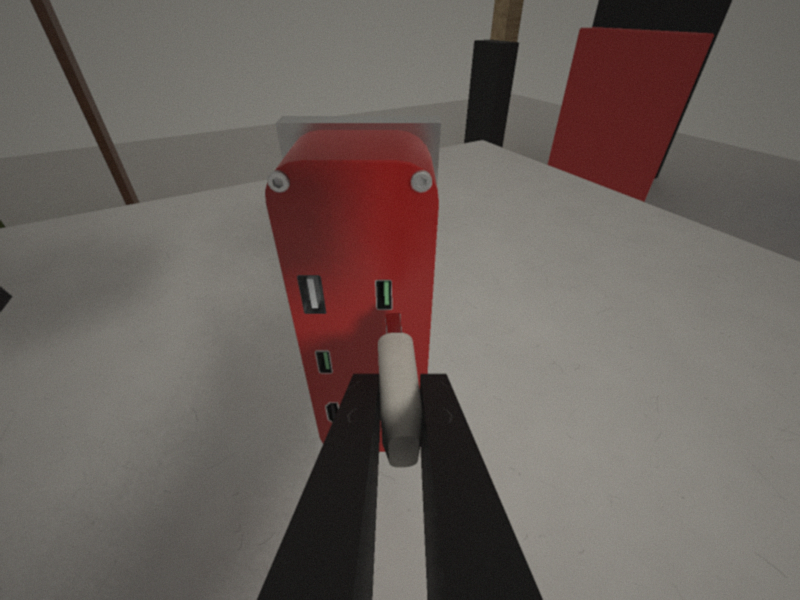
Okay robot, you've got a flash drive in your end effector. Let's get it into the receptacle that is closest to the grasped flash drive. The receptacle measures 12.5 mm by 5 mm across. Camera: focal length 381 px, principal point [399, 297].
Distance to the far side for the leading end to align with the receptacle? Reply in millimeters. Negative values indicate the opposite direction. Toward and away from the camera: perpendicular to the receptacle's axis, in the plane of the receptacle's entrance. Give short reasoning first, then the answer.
Leading end at [393, 327], receptacle at [383, 295]
Gap along the axis ≈ 15.3 mm
Pushed straight in, it lands at [393, 297]
Its miss has a component of 1.6 px to the far side
Scale that way ≈ 2.29 px/mm
Offset = 1.6 / 2.29 = 0.7 mm
Final answer: -0.7
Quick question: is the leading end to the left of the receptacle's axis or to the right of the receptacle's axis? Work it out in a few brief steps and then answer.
Leading end at [393, 327], receptacle at [383, 295]
Gap along the axis ≈ 15.3 mm
Pushed straight in, it lands at [393, 297]
Its miss has a component of 9.7 px right
Scale that way ≈ 2.89 px/mm
Offset = 9.7 / 2.89 = 3.4 mm
Final answer: Right
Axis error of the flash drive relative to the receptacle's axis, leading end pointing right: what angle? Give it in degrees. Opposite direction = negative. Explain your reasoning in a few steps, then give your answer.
Leading end at [393, 327]
30 mm back along its center line: [399, 407]
If it were straight, that would be at [391, 407]
The difference has a component of 8.6 px right
At about 3.96 px/mm, that's 8.6 / 3.96 = 2.2 mm
Its back end leans asin(2.2 / 30) = 4° that way, so its leading end points left
Final answer: -4
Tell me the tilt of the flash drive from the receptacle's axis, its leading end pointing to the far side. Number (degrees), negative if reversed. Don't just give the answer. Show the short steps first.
If it were straight, the flash drive would be seen about 42° from end-on
It's seen about 43° from end-on
Its back end leans 43 - 42 = 1° to the far side, so its leading end points to the near side
Final answer: -1
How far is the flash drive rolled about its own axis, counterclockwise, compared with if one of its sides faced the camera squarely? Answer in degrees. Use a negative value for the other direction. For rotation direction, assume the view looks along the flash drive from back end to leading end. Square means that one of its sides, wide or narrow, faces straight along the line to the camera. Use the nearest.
-3
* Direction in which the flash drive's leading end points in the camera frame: [-0.07, -0.61, 0.79]
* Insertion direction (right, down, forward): [0.00, -0.61, 0.79]
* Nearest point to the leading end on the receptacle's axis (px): [382, 325]
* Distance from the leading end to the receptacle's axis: 3.4 mm
